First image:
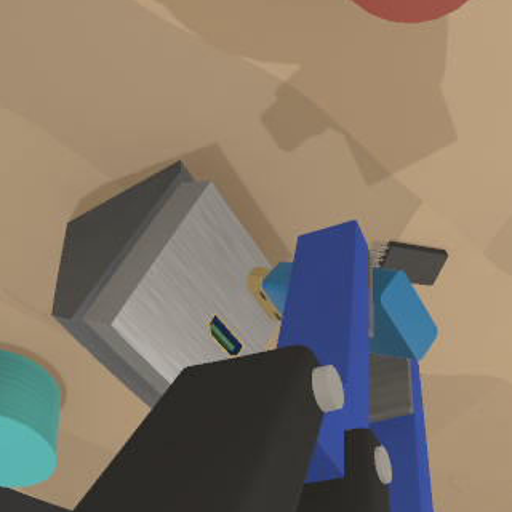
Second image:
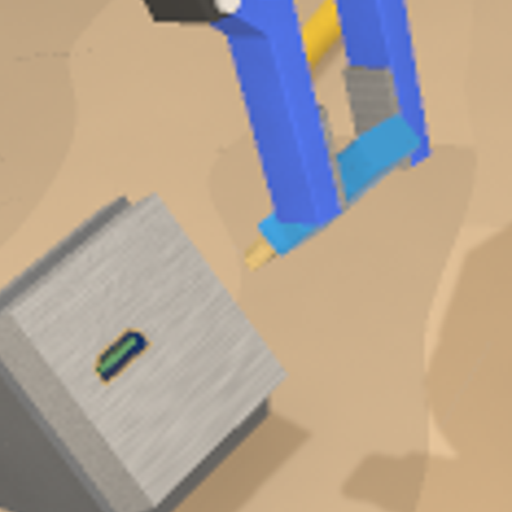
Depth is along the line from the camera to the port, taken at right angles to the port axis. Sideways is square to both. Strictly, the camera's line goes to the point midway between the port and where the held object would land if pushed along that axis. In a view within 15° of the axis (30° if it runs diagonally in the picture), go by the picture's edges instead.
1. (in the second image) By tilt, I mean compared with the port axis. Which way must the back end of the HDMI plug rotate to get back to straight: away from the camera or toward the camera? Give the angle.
Toward the camera, 7°

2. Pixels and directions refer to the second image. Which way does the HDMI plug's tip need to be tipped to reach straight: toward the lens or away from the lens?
Away from the lens, by 7°.

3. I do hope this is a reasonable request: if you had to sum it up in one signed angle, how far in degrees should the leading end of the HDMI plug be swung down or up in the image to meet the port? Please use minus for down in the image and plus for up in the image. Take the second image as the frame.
+11°

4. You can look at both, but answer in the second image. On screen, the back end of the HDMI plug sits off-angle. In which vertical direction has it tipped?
Up

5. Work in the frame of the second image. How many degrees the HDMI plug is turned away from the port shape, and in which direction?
7° clockwise

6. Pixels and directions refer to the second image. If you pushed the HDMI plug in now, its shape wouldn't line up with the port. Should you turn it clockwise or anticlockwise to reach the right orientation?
Turn it anticlockwise.

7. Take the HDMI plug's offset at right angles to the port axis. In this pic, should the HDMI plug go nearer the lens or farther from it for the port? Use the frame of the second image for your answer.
Nearer

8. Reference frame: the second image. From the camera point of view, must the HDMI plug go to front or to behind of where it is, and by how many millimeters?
To front, 21.5 mm

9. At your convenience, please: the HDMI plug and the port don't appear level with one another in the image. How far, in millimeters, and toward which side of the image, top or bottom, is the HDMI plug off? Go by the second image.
Toward the top, 5.8 mm

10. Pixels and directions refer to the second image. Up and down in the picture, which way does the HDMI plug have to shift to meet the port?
Down
